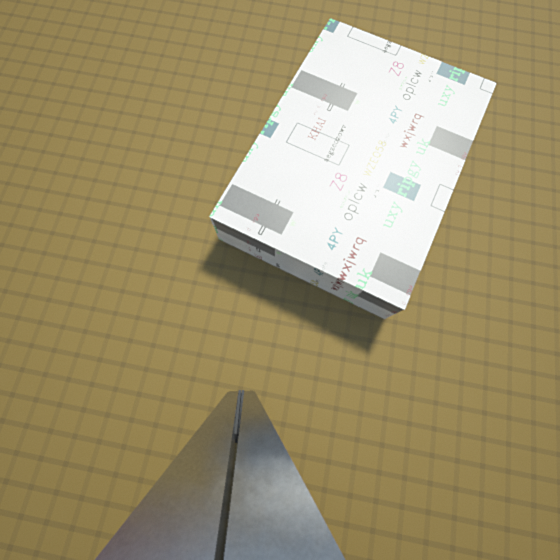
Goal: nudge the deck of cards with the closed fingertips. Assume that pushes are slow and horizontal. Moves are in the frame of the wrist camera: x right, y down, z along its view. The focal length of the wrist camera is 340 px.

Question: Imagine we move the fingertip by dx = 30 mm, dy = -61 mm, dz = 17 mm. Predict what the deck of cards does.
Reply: It slides along with almost no turn.

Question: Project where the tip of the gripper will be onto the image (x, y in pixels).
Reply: [330, 210]

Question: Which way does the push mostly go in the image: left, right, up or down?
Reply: up

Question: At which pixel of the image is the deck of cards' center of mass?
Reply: [356, 161]

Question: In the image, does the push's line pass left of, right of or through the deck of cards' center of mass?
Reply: Through it

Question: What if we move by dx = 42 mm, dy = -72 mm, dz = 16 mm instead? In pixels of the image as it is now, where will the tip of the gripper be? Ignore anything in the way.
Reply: [365, 178]
